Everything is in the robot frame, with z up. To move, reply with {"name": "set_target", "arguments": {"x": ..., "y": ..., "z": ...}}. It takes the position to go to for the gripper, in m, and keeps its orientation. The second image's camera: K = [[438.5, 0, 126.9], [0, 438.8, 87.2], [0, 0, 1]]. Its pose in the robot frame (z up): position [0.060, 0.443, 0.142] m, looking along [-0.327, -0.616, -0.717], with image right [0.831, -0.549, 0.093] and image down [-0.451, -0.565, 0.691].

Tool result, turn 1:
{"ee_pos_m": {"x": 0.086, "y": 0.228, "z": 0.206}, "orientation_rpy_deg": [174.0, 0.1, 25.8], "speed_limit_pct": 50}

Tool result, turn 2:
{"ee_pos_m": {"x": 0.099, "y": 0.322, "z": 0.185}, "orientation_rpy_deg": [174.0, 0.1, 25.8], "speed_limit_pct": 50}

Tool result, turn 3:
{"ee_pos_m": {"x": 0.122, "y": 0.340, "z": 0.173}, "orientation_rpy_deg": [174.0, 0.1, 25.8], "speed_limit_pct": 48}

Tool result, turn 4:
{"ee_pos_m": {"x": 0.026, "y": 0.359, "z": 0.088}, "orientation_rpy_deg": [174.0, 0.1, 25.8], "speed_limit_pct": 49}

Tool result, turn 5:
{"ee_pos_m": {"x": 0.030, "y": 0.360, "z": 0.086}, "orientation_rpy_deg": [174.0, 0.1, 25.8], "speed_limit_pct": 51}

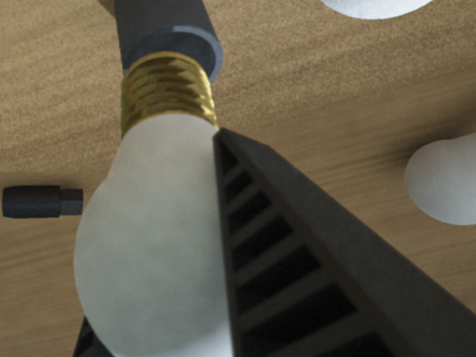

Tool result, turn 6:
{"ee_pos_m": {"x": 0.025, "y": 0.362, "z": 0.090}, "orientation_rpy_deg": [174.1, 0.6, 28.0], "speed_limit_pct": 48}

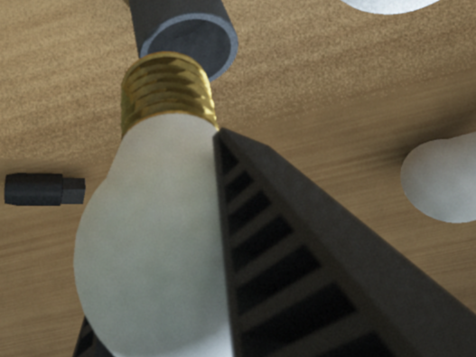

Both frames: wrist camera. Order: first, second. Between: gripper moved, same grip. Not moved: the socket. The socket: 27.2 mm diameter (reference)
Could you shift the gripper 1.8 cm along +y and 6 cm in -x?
{"name": "set_target", "arguments": {"x": -0.035, "y": 0.380, "z": 0.090}}
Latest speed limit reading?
48%
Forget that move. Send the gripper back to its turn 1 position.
{"name": "set_target", "arguments": {"x": 0.086, "y": 0.228, "z": 0.206}}
